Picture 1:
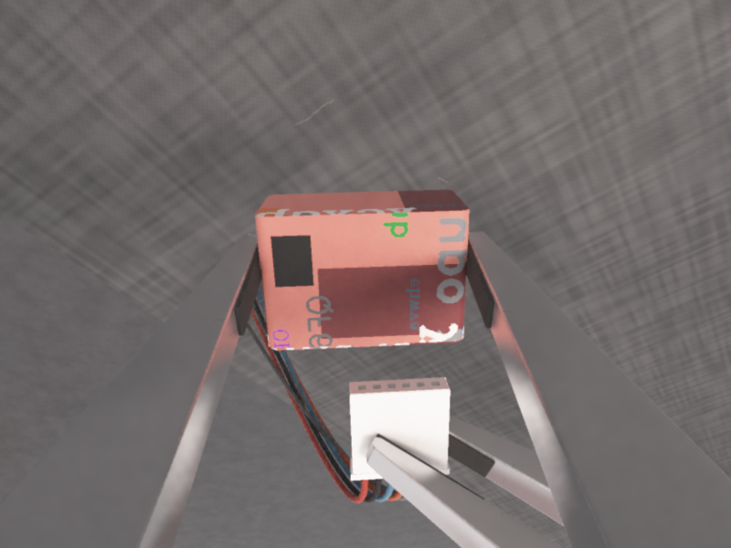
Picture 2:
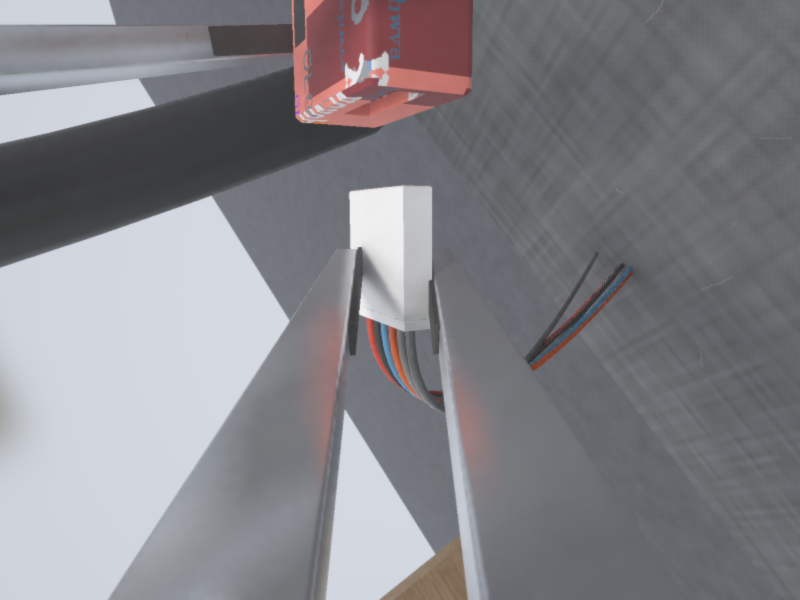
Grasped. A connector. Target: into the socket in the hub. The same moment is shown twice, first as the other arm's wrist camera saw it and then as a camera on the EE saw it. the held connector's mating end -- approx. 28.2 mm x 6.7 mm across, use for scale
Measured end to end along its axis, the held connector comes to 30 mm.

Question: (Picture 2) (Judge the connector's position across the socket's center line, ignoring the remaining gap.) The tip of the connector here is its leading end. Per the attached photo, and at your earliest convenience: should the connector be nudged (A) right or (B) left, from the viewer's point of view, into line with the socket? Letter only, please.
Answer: B
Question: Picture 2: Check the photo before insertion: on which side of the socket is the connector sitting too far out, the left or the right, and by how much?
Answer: The right, 1 mm
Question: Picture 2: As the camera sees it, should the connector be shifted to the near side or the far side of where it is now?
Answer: the far side
